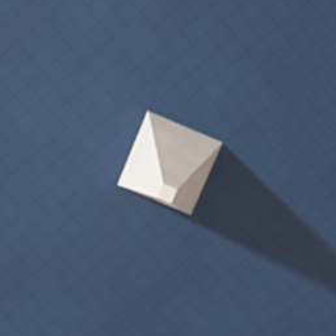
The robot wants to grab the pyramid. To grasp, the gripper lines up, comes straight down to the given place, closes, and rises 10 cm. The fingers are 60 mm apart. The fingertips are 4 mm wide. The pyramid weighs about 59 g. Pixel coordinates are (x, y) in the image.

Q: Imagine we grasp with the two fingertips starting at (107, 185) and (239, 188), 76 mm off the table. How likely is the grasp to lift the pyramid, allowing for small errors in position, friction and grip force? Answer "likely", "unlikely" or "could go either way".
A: could go either way
